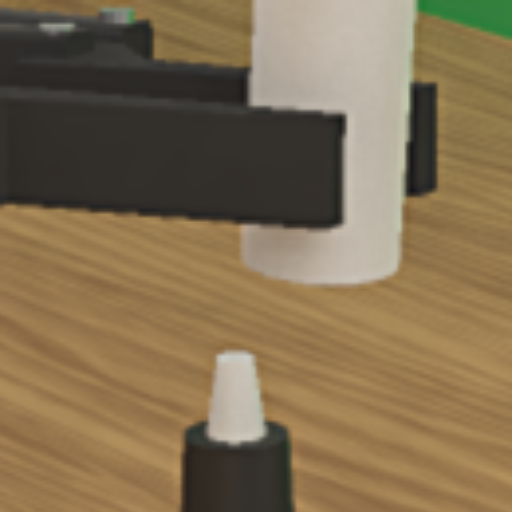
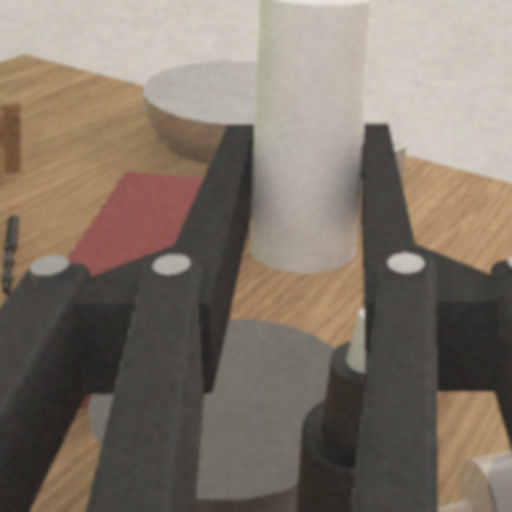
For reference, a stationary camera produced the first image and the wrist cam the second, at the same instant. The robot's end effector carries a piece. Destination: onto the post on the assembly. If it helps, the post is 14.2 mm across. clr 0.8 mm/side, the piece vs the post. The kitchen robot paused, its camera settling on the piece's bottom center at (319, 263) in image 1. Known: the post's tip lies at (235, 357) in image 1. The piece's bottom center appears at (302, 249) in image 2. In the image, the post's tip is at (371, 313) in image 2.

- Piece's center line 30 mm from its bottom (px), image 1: (334, 16)
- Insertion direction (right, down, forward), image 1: [0.03, 0.92, 0.39]
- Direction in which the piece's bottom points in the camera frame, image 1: [-0.04, 0.91, 0.40]
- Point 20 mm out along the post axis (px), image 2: (380, 208)
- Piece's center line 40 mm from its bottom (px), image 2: (314, 27)
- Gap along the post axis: 8.8 mm
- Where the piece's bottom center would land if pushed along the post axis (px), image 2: (299, 294)
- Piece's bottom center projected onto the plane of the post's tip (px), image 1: (320, 334)

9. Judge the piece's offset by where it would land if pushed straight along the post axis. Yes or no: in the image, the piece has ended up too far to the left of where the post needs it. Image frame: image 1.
No

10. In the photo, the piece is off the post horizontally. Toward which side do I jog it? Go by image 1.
The left side

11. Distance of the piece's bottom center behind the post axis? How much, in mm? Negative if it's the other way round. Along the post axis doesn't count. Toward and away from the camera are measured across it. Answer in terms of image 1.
8.9

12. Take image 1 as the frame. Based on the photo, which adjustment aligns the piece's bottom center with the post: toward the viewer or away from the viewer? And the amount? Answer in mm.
Toward, 8.9 mm

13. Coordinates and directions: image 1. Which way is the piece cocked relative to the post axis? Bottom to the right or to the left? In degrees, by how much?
Left, 4 degrees

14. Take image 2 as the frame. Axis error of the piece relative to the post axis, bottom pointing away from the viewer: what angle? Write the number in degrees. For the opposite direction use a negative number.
-4
